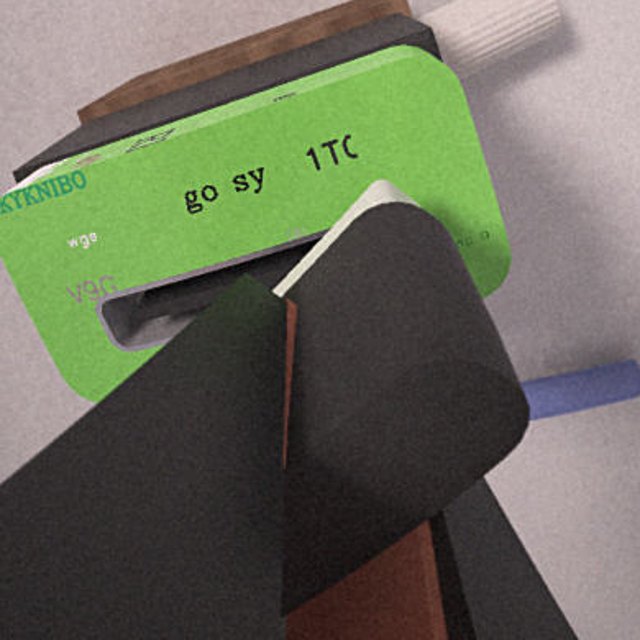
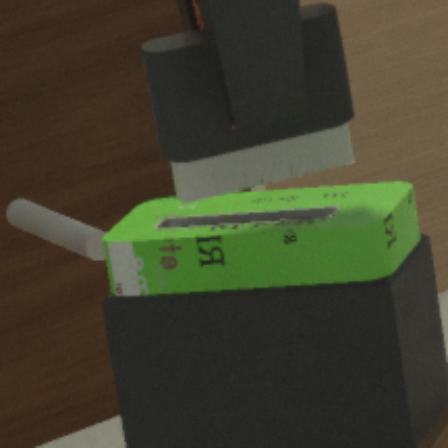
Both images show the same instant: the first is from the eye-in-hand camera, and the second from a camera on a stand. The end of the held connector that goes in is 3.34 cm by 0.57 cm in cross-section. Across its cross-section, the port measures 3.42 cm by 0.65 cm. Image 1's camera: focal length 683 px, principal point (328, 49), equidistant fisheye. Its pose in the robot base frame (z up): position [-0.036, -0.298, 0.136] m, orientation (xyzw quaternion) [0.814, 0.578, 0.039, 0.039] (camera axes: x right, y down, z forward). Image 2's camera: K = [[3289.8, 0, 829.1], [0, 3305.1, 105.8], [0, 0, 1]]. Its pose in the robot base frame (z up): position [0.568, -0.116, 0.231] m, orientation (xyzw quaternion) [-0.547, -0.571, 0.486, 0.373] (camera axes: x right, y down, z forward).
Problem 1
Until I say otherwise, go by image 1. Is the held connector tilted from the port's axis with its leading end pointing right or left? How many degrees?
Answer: Left, 2 degrees

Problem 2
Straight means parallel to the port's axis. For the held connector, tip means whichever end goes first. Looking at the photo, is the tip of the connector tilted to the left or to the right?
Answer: To the left.

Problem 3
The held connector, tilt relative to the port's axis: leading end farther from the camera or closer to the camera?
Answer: Closer

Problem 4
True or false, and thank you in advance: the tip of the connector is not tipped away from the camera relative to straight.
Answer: True

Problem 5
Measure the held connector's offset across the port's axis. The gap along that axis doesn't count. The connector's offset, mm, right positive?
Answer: 4.8 mm

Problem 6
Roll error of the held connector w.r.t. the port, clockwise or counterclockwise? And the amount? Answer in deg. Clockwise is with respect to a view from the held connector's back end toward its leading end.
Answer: Counterclockwise, 31 degrees

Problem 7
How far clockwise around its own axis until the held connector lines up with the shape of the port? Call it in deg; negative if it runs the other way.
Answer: 31
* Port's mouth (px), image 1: (245, 289)
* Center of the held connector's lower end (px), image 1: (289, 312)
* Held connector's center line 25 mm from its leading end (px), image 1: (286, 498)
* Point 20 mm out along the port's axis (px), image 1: (223, 393)
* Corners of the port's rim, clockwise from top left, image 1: (96, 302), (386, 215), (404, 267), (120, 349)
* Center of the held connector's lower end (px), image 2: (266, 179)
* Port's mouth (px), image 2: (246, 218)
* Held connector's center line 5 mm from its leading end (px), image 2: (261, 154)
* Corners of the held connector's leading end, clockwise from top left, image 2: (175, 196), (347, 155), (355, 163), (182, 204)
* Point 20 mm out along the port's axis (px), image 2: (230, 115)
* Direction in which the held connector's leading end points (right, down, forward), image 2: [0.11, 0.94, 0.31]
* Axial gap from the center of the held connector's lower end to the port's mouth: 7.3 mm
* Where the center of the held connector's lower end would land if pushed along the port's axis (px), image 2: (272, 217)
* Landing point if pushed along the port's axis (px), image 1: (291, 280)
